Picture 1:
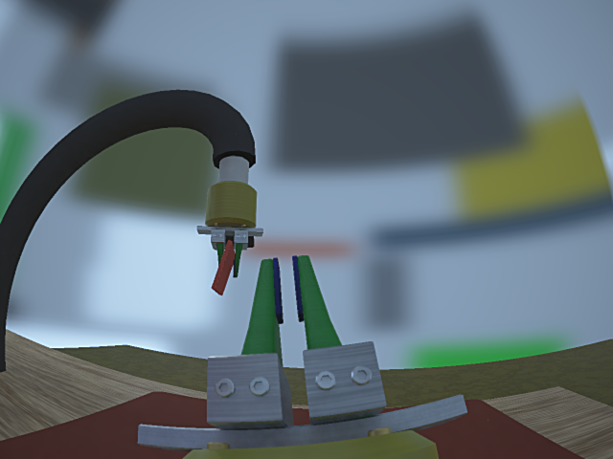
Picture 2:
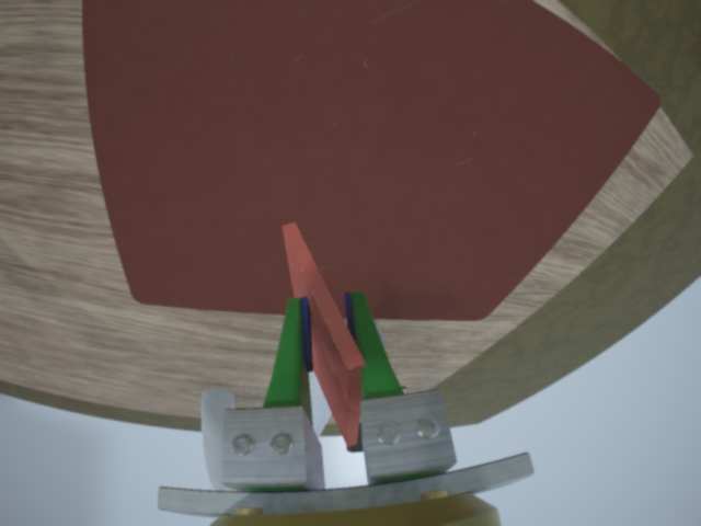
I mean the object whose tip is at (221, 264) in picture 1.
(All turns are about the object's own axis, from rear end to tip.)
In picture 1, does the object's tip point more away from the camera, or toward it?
Toward

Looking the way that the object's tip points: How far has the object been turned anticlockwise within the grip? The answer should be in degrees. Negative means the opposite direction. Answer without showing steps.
18

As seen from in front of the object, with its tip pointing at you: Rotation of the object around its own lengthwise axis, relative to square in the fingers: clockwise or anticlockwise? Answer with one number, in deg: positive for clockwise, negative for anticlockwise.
18

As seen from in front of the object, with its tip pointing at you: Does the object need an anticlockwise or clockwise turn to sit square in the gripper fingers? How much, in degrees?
18 degrees anticlockwise

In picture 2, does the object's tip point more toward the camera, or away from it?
Away

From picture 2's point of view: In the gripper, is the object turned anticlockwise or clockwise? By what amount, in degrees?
18 degrees anticlockwise
